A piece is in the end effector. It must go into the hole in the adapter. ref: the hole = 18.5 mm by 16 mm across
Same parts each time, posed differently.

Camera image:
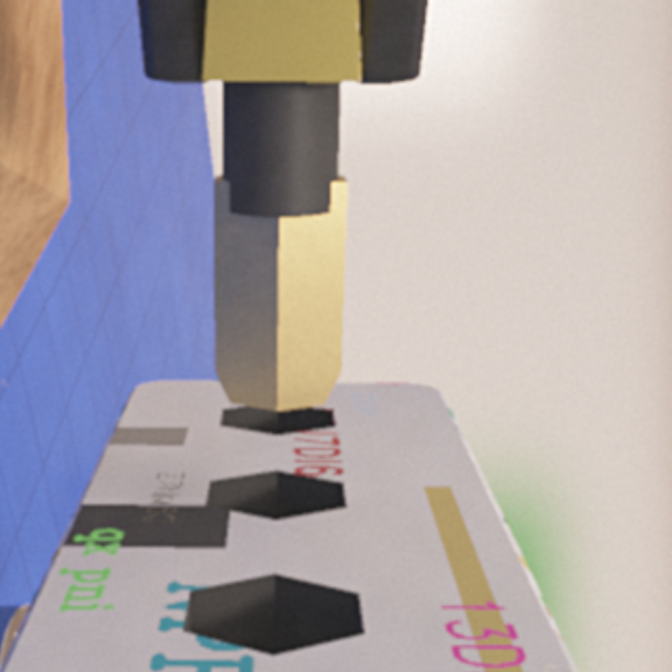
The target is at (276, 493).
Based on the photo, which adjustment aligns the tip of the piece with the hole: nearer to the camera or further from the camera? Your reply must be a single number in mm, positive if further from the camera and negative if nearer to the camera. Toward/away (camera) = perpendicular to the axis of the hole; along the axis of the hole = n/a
0
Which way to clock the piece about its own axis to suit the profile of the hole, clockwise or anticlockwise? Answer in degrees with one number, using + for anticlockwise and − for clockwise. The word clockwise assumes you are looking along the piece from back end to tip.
0
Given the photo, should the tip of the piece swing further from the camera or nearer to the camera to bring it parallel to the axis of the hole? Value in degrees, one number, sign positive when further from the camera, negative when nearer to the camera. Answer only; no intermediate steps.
0
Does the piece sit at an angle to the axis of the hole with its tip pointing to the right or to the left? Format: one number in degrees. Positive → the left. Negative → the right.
0
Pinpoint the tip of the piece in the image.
(277, 397)

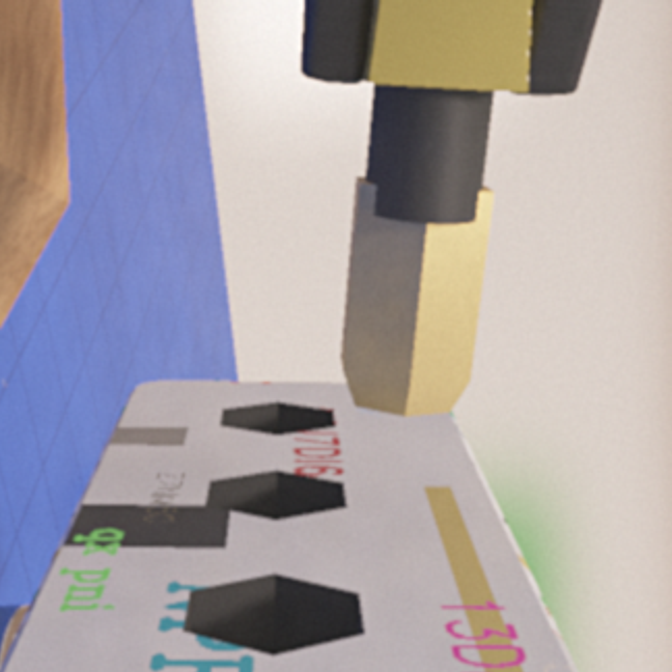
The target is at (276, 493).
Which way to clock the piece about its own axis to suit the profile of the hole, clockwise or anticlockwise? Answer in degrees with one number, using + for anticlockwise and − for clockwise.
0
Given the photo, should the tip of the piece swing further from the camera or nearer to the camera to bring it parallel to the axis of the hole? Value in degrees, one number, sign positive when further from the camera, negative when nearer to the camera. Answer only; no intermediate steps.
0
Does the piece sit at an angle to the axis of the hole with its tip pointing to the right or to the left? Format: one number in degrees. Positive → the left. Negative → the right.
+3
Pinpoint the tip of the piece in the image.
(400, 402)

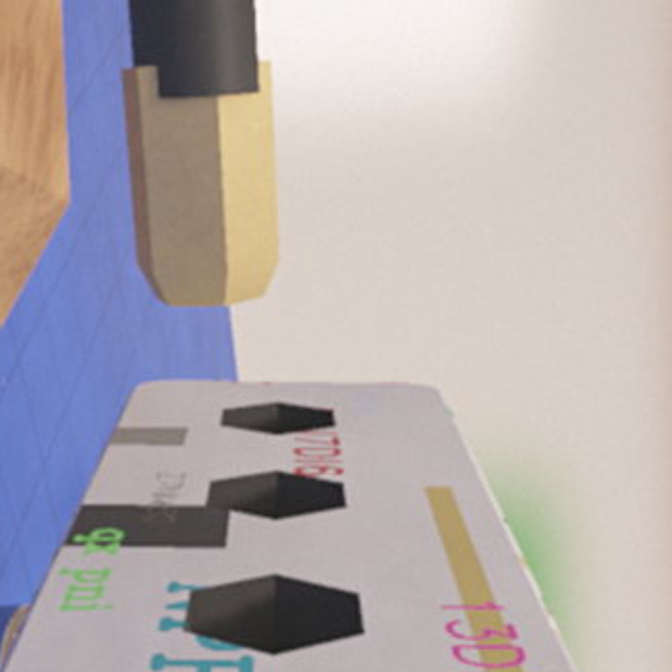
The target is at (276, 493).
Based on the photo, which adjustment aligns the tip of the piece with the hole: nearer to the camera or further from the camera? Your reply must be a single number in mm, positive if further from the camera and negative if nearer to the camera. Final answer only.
+1
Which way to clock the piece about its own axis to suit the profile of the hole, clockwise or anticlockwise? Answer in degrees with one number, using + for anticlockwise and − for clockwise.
-19
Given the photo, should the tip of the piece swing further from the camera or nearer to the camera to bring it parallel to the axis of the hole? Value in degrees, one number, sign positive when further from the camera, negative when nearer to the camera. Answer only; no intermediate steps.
0
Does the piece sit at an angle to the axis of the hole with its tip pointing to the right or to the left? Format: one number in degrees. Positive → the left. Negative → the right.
-3
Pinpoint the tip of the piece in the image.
(209, 297)

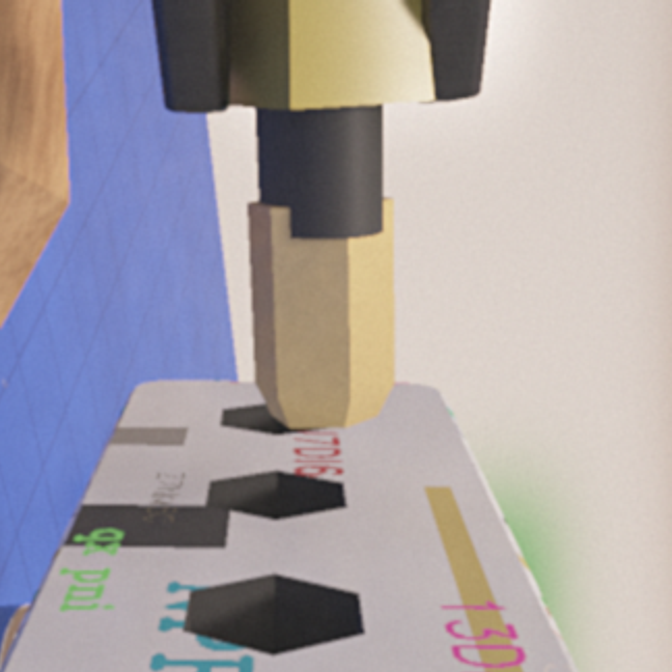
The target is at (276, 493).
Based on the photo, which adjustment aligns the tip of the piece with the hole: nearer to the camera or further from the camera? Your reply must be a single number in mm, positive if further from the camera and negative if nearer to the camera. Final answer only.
-1
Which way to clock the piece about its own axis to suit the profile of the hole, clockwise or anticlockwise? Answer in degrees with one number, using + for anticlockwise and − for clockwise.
-20
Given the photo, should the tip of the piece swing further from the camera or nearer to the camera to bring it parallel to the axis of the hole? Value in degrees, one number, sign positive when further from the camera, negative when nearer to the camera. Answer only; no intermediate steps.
0
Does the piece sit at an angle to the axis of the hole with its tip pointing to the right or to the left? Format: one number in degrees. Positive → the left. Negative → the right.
-3
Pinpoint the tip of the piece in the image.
(324, 415)

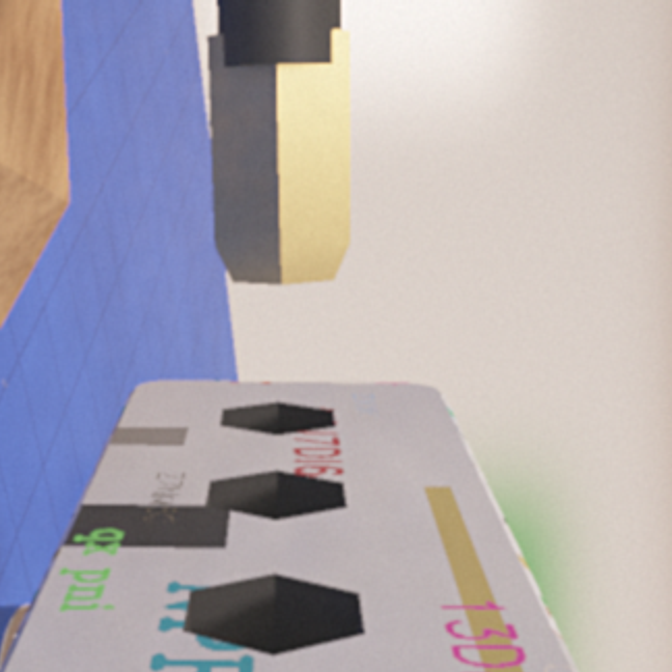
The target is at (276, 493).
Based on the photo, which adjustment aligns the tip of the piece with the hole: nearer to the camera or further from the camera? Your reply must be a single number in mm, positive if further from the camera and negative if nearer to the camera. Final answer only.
+4
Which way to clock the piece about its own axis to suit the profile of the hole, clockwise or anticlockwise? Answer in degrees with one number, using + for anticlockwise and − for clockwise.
+2
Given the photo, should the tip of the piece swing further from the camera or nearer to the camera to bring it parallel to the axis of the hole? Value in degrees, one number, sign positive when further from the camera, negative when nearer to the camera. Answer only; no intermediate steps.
+2
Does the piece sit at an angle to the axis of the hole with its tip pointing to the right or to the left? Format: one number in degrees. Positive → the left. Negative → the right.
-2
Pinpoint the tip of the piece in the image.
(284, 278)

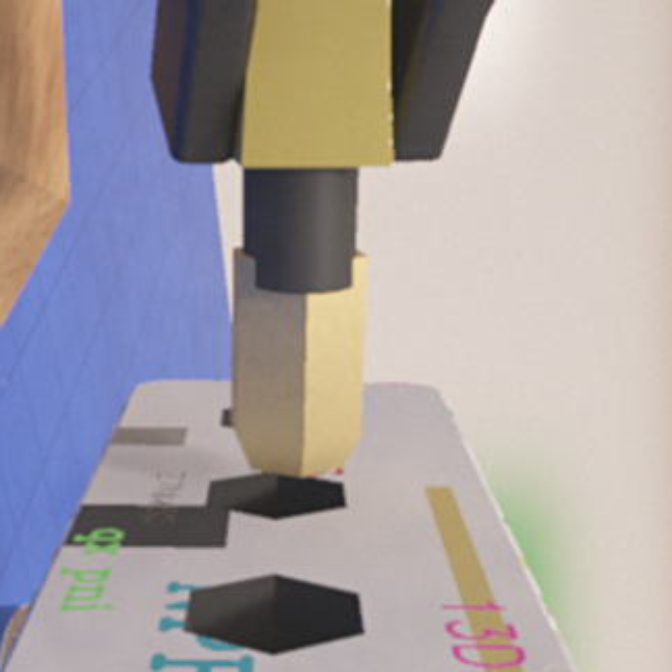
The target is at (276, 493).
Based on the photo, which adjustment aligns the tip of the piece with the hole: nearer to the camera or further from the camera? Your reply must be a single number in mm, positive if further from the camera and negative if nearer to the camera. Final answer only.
-1
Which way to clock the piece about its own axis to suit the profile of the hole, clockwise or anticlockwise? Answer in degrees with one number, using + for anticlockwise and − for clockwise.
-7
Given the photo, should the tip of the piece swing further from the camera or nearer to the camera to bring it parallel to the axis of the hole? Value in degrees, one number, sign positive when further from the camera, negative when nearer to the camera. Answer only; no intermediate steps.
0
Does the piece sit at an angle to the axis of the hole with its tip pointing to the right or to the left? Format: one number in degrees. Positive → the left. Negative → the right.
0
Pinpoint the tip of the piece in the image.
(293, 461)

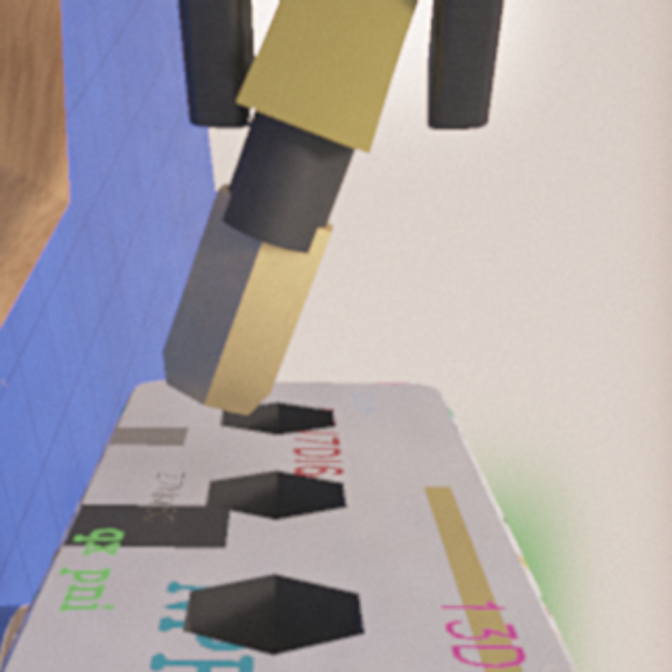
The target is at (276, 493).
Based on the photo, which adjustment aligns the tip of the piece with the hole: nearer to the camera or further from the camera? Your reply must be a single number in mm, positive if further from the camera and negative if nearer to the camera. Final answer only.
-12
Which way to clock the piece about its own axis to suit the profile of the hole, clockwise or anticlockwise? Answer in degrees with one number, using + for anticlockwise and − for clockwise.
+3
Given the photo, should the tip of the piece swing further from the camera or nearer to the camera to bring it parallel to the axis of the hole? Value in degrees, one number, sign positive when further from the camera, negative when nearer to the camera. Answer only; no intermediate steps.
-2
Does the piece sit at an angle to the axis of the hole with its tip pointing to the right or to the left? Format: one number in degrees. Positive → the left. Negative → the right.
+20
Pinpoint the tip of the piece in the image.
(209, 393)

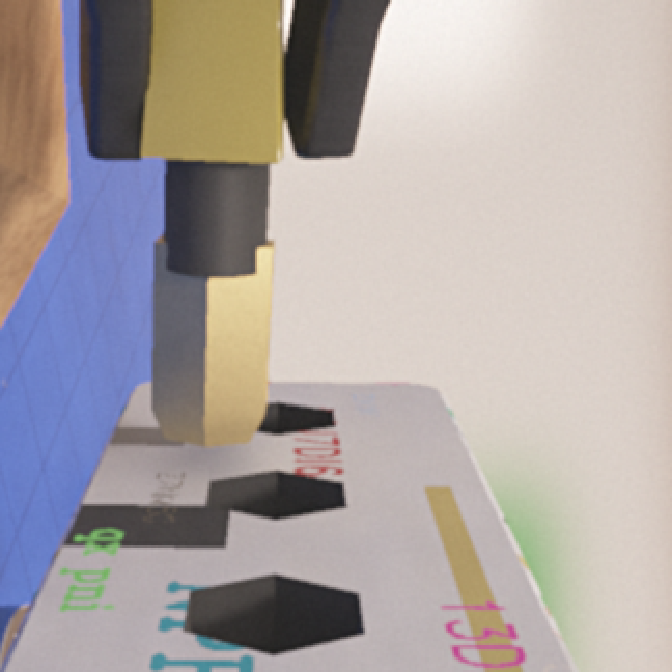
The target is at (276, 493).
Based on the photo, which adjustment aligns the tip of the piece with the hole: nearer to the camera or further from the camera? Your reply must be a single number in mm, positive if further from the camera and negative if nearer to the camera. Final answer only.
-14
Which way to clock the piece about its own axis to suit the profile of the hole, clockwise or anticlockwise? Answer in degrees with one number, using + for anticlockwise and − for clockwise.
+2
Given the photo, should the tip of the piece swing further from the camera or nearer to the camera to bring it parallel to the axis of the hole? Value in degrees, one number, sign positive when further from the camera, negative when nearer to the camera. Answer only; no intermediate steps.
+1
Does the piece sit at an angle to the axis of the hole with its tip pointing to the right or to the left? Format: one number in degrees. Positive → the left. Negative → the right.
+2
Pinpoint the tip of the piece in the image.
(209, 434)
